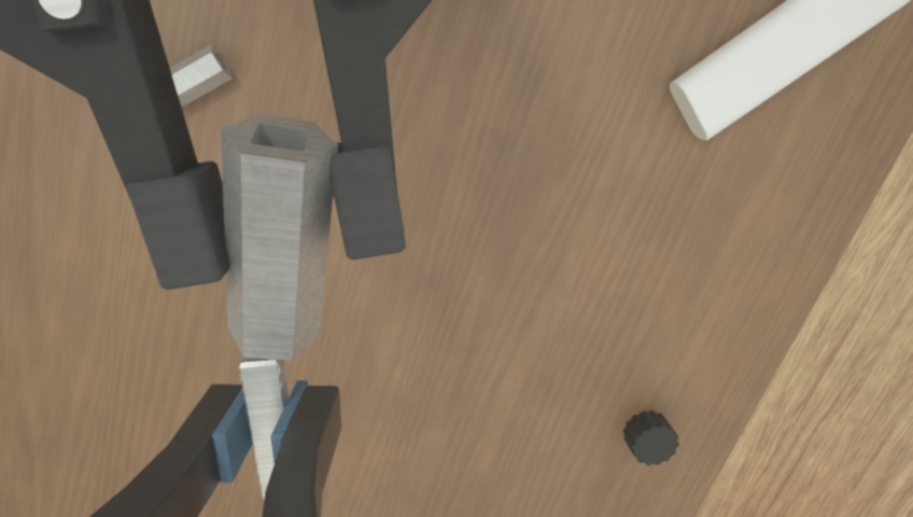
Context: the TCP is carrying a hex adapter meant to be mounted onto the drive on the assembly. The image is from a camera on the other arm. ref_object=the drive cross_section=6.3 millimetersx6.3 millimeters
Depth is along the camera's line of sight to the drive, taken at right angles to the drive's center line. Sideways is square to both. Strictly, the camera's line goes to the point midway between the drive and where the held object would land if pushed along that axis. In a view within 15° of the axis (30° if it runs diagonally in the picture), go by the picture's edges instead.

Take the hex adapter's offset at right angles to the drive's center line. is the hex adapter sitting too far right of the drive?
yes
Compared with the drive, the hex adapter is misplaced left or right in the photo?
Right
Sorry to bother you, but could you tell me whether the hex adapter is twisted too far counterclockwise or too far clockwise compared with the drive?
Clockwise
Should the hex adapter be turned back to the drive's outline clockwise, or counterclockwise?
counterclockwise
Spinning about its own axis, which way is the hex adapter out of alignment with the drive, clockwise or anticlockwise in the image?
It's out clockwise.
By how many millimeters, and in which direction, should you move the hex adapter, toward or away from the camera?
2.7 mm toward the camera
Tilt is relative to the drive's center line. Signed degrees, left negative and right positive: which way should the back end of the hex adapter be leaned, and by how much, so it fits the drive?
-6°
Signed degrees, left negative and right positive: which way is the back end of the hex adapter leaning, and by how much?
+6°
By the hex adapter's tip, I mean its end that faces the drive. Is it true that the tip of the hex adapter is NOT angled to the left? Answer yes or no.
no
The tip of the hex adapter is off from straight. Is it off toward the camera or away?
away
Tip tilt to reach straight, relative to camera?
11° toward the camera.
